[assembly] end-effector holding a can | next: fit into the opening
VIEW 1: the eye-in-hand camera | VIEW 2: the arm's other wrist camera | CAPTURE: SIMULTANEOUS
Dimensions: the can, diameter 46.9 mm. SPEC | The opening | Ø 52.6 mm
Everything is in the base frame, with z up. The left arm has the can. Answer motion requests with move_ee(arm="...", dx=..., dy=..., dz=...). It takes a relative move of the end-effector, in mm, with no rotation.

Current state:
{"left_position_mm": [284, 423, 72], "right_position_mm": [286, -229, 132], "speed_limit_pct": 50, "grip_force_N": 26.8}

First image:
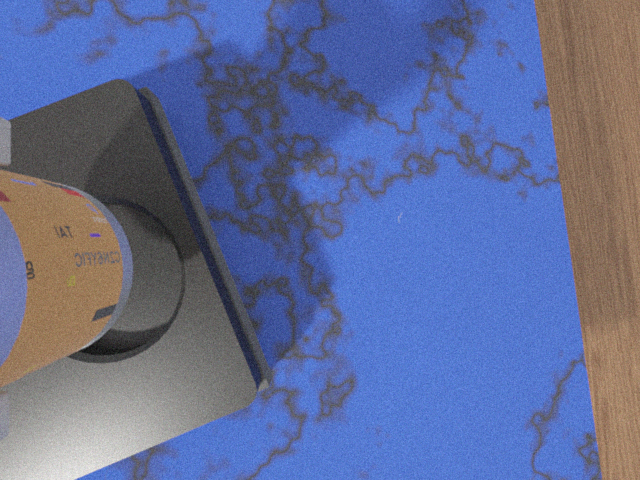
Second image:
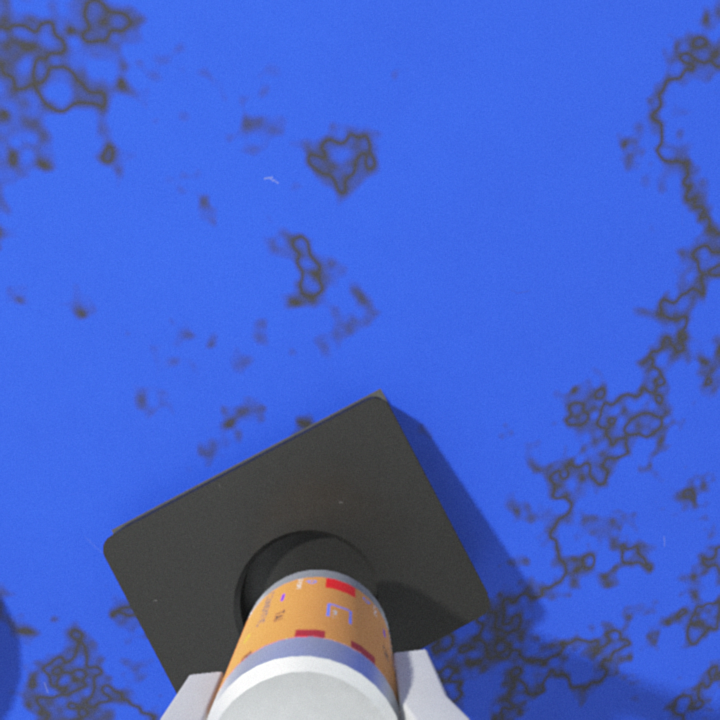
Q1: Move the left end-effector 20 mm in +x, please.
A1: move_ee(arm="left", dx=20, dy=0, dz=0)
